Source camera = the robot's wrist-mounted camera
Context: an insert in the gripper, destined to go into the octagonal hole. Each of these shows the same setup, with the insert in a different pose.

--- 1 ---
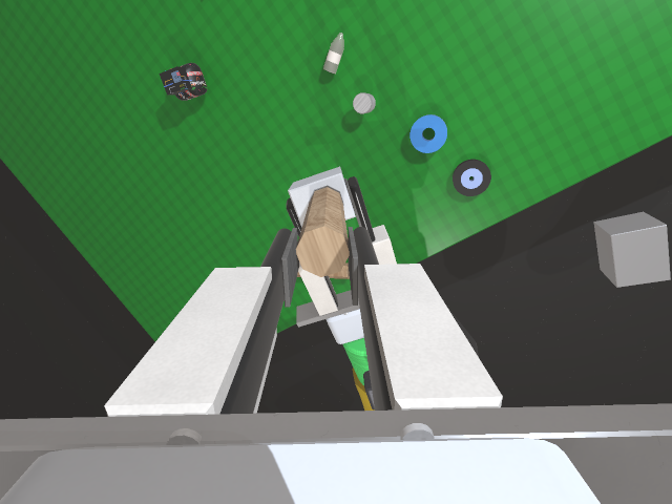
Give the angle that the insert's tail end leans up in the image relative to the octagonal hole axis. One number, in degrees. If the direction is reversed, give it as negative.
-0.1
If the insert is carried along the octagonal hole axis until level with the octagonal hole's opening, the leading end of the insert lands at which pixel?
(326, 203)

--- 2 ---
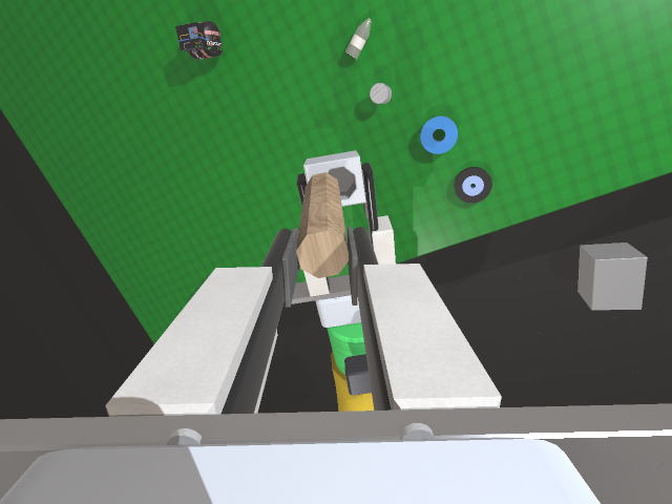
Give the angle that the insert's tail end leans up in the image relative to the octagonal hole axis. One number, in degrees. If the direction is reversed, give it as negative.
-5.7
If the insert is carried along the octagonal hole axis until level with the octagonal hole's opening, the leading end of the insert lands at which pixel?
(323, 187)

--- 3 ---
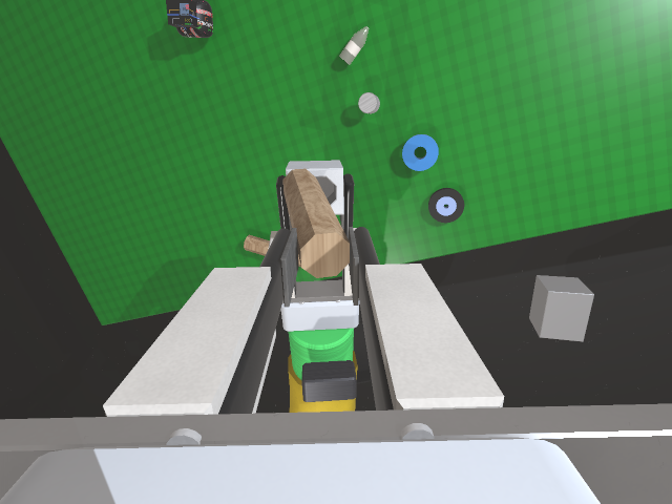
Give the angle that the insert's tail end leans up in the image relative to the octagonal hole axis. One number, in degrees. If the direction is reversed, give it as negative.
-7.1
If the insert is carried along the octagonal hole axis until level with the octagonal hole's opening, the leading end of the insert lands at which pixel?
(300, 184)
